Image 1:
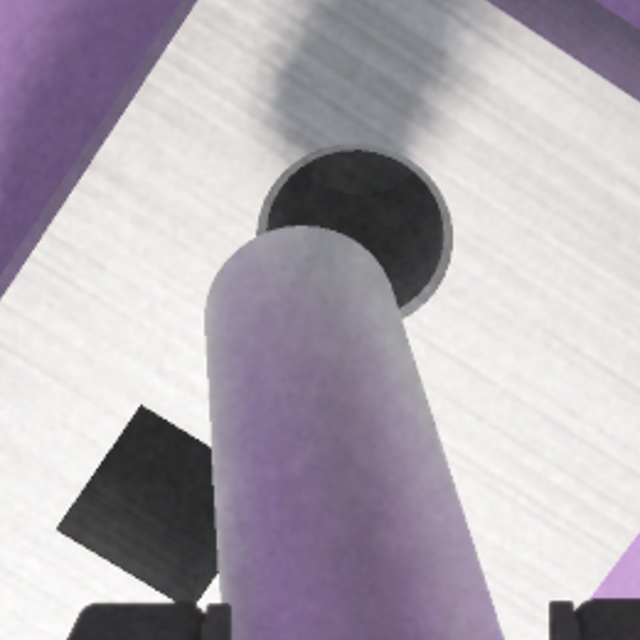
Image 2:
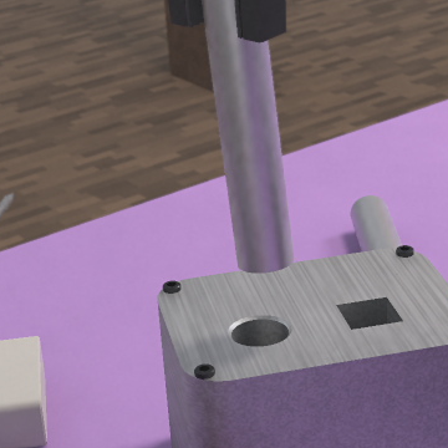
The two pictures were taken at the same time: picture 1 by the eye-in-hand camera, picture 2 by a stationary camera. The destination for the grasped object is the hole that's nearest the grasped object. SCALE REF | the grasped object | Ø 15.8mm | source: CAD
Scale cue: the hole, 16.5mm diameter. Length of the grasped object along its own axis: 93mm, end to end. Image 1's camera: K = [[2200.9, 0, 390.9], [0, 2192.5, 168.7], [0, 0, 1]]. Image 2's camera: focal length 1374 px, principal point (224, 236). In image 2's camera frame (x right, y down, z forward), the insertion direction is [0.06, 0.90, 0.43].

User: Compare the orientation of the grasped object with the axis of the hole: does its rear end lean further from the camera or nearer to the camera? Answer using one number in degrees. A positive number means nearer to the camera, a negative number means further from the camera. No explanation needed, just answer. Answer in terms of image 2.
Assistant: -4

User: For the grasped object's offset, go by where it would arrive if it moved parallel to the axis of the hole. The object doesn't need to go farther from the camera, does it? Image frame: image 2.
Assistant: Yes, it does.

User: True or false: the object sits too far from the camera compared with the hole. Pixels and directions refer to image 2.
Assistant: False

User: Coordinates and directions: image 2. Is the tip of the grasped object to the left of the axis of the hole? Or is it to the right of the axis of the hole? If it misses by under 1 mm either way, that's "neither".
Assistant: right

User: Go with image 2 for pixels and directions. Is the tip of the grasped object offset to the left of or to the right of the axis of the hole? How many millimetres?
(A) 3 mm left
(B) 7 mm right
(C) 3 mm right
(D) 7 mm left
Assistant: C

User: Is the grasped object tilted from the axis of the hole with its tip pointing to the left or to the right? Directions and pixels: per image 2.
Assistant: right
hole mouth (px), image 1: (354, 238)
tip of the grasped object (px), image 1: (300, 317)
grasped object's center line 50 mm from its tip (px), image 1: (351, 588)
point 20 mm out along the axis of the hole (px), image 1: (351, 306)
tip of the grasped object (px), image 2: (265, 261)
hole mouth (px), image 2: (259, 330)
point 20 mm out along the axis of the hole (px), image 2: (256, 267)
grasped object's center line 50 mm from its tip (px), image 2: (243, 87)
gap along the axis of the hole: 23 mm
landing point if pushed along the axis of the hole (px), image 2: (270, 335)
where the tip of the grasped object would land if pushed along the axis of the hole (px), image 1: (310, 236)

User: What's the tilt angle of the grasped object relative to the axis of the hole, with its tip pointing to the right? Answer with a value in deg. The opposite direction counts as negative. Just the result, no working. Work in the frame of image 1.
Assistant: -6
